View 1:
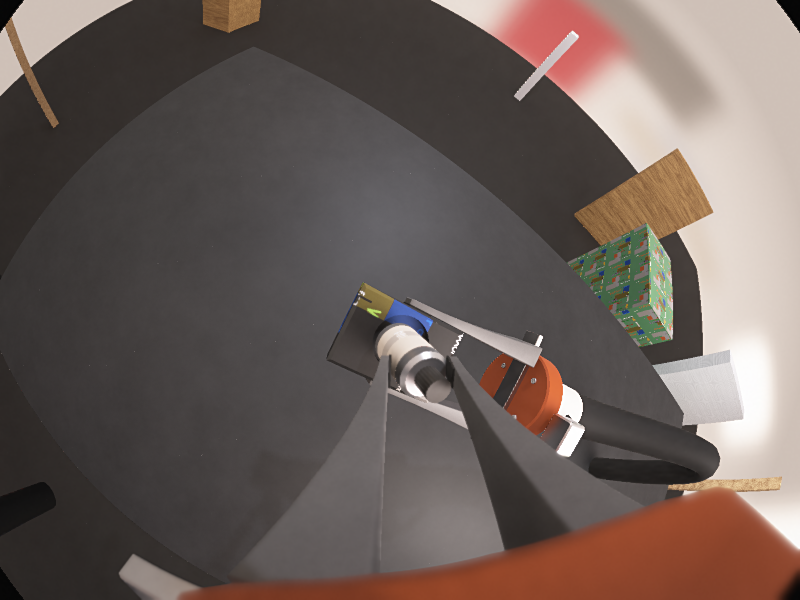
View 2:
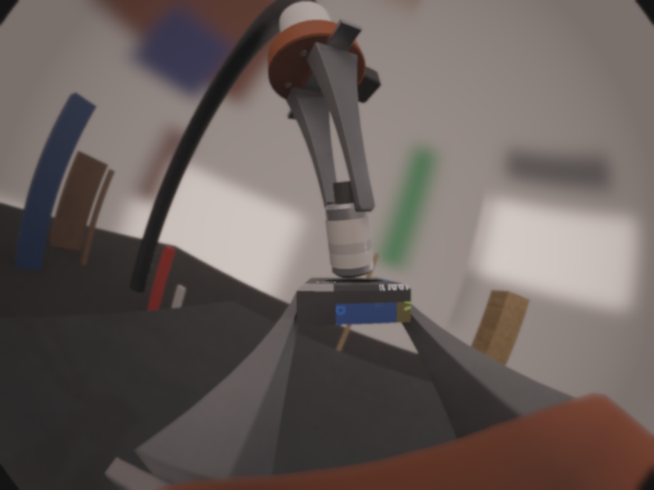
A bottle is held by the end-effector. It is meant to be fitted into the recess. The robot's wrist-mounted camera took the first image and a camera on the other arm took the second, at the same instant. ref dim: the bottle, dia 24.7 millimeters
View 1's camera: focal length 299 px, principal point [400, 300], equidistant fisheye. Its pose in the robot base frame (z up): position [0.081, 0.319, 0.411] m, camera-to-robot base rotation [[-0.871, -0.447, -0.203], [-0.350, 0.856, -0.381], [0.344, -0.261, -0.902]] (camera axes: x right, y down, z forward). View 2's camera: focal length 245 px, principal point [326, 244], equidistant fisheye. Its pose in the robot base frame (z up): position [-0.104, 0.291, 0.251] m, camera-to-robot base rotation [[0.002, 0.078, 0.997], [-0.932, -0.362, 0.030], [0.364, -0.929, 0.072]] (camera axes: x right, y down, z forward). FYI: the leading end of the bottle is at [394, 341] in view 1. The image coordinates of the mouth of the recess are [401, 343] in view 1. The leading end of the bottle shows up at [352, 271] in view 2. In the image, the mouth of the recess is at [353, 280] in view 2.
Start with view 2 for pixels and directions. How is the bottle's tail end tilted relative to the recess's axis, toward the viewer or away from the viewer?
Toward
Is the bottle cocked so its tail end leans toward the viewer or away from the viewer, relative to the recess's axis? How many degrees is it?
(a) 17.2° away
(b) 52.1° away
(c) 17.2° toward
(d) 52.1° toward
c
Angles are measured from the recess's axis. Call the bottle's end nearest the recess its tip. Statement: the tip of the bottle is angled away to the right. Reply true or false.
true
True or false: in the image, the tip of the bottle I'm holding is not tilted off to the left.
True
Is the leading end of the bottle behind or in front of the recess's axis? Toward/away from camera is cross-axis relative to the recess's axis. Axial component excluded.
Behind
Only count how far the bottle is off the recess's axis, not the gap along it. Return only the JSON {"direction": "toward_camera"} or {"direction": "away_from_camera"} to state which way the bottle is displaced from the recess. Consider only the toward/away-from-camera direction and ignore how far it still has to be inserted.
{"direction": "away_from_camera"}
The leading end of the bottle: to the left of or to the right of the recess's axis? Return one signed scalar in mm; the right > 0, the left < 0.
-0.8
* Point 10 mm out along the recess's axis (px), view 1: [404, 347]
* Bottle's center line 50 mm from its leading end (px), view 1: [436, 389]
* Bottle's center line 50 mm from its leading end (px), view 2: [343, 185]
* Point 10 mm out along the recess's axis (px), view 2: [353, 262]
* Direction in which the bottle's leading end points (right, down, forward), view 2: [0.12, 0.97, 0.20]
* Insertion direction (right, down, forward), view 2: [0.00, 1.00, -0.08]
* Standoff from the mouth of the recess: 4.9 mm
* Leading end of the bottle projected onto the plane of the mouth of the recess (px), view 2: [352, 280]
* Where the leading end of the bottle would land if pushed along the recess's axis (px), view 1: [393, 340]
